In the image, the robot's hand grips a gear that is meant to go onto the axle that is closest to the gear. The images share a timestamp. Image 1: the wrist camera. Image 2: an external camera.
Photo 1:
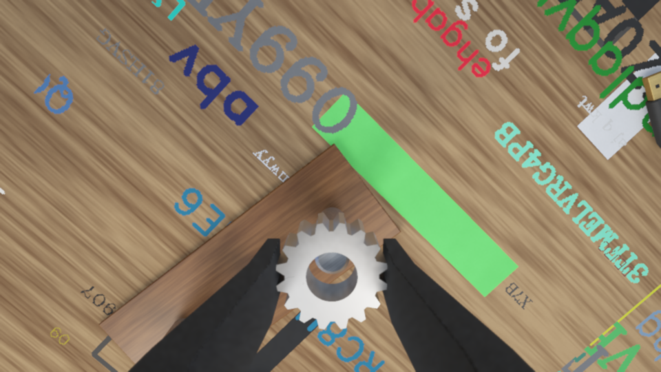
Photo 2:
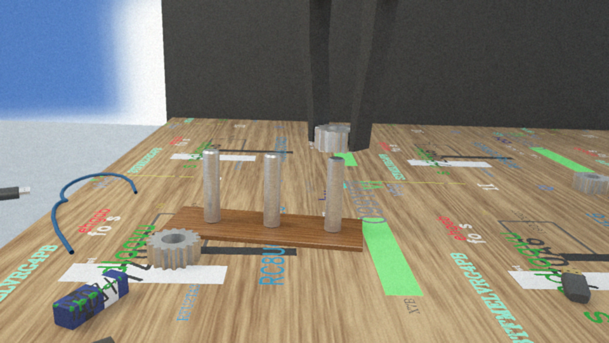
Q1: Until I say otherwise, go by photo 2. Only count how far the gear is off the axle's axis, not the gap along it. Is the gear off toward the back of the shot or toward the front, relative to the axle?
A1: Toward the back

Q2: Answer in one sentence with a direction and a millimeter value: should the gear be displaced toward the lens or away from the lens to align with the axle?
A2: It should be displaced 1 mm toward the lens.

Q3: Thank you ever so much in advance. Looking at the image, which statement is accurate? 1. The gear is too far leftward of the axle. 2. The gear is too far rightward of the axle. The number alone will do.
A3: 2
